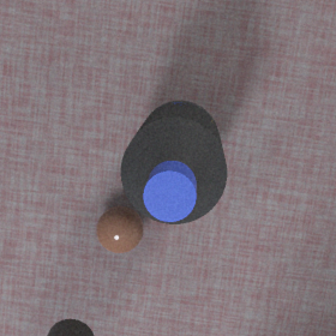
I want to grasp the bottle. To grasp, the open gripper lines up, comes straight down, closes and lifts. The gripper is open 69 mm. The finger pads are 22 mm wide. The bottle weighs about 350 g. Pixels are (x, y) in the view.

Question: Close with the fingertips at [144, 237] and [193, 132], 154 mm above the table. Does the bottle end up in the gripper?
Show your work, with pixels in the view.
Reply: Way in: clear.
The fingers overlap it by 25 mm from their tips.
Width at the pads: 27 mm
Once gripped, the pads press on it head-on.
Weight: about 350 g
Center of mass: [177, 156], 2 mm horizontally from the middle of where it's gripped
The pads can hold that.
Answer: Yes.
